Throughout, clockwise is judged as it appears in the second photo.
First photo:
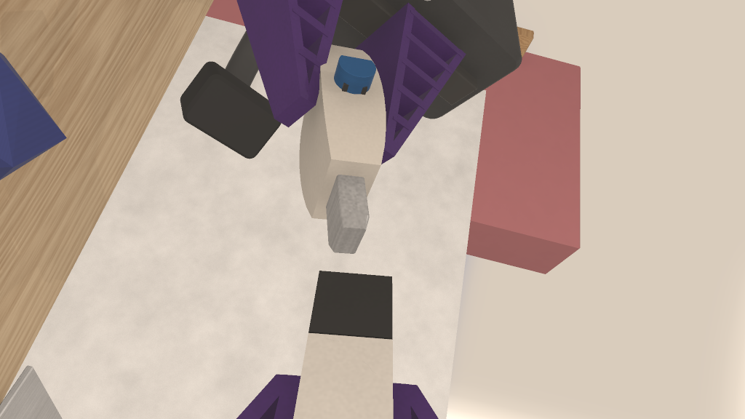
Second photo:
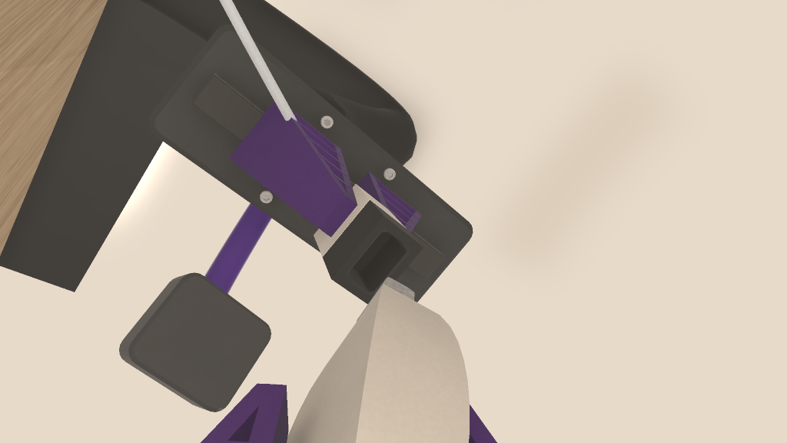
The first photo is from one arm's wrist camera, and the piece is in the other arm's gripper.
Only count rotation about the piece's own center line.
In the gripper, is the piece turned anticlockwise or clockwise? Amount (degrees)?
26° clockwise
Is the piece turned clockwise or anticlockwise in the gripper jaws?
Clockwise
